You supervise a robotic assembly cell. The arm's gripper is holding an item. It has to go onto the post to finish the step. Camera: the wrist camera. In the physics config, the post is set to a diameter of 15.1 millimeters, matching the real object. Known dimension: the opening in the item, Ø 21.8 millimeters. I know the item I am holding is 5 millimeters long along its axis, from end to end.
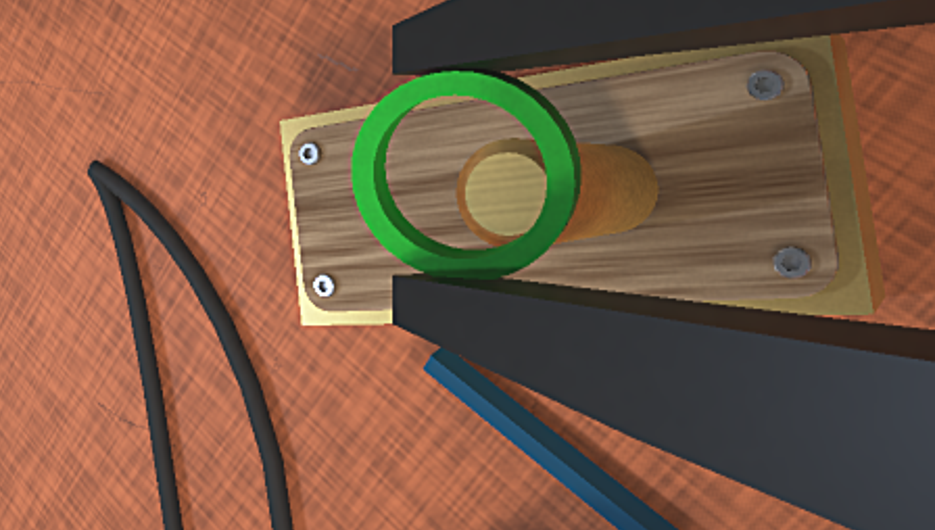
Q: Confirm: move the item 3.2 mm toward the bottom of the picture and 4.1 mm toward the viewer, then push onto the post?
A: No. Tilt the item's tail end 12° toward the top of the picture and 5° away from the viewer, pivoting on its leading end. Then make that move, and guide it straight on.

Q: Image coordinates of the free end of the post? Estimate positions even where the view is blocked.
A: (507,194)

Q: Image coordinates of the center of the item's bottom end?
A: (466,171)

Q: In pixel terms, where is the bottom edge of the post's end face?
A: (508,235)

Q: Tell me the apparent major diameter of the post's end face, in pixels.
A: 86 px

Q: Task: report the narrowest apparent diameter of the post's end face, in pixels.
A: 82 px

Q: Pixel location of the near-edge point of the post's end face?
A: (551,193)

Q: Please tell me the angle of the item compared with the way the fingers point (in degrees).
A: 60°

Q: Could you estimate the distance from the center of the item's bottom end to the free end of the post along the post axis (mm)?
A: 3.1 mm

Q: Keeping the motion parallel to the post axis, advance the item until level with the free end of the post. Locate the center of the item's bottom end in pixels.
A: (474,171)

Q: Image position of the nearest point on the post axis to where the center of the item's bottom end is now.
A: (498,194)
